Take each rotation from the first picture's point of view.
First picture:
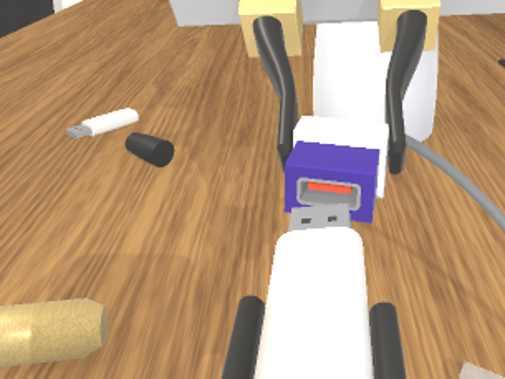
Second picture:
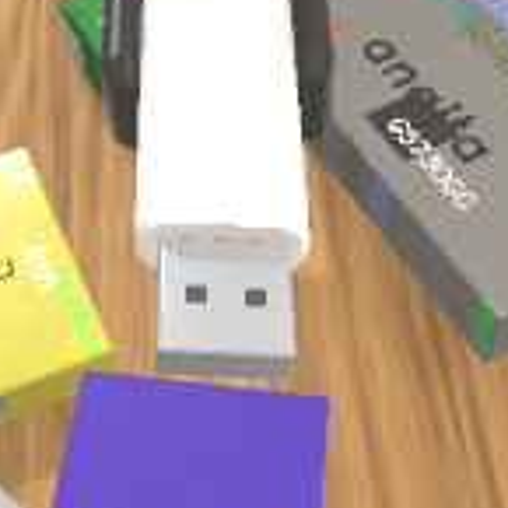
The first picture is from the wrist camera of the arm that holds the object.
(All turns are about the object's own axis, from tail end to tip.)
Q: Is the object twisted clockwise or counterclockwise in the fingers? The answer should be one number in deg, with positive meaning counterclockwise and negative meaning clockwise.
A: 9
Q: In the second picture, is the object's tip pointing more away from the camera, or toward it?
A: Toward
